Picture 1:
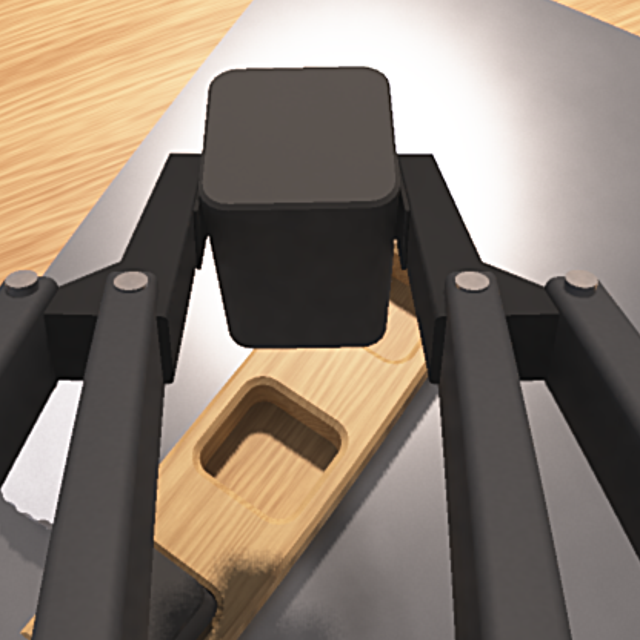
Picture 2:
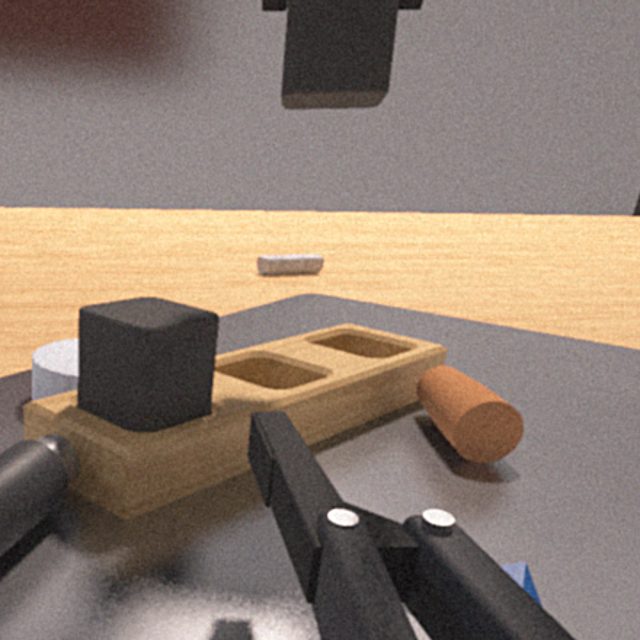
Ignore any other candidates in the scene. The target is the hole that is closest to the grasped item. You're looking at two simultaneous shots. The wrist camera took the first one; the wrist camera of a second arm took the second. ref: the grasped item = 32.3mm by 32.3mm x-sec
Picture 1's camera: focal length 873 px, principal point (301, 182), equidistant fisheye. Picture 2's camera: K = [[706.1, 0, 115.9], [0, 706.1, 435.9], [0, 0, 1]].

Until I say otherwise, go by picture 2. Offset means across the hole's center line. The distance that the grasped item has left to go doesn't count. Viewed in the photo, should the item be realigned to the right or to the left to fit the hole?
Left
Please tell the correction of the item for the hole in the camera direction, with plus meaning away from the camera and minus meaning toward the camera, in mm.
-12 mm
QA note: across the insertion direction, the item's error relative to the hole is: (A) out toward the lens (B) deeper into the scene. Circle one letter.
B
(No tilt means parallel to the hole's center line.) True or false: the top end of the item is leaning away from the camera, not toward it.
True
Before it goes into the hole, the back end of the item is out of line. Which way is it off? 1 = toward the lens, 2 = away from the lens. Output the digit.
2
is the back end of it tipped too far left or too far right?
left
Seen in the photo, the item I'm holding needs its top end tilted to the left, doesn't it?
No
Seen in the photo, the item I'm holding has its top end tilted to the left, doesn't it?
Yes
